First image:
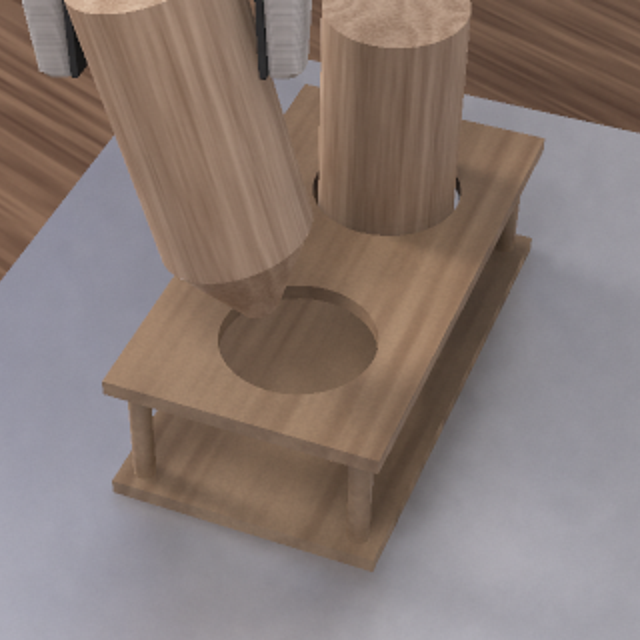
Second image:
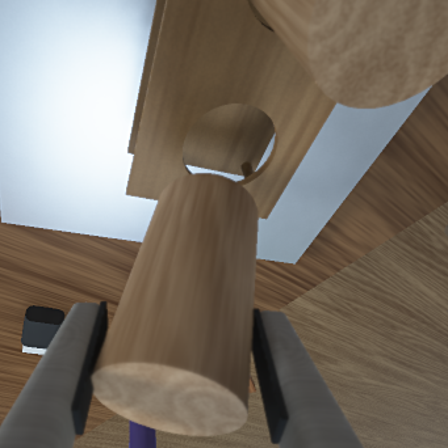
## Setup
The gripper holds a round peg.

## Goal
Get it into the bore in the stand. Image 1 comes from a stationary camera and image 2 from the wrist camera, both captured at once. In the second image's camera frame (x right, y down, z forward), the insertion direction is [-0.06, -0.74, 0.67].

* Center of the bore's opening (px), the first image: (298, 338)
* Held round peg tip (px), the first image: (260, 306)
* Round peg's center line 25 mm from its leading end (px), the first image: (227, 208)
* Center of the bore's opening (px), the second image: (229, 150)
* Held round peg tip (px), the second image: (213, 183)
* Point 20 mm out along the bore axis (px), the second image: (240, 184)
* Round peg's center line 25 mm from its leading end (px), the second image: (203, 229)
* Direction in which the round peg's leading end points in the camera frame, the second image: [0.20, -0.71, 0.68]
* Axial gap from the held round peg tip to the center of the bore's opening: 12 mm
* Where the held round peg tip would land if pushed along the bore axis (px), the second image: (208, 162)
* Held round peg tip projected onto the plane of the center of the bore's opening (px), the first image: (261, 350)
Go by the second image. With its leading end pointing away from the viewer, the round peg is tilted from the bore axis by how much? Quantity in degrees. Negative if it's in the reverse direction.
+7
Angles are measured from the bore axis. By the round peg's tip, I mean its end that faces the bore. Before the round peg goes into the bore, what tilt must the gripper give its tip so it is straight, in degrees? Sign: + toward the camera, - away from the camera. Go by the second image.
+7°
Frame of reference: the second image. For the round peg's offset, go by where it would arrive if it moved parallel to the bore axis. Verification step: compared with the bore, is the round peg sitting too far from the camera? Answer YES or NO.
YES
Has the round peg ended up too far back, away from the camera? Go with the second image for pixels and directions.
Yes
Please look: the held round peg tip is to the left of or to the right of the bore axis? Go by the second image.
Left
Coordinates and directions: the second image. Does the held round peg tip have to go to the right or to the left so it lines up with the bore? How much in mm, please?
8 mm right
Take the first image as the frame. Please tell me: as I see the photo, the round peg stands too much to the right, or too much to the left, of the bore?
Too much to the left
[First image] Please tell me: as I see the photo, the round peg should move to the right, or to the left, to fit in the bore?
To the right
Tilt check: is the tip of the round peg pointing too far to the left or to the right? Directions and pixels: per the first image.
right
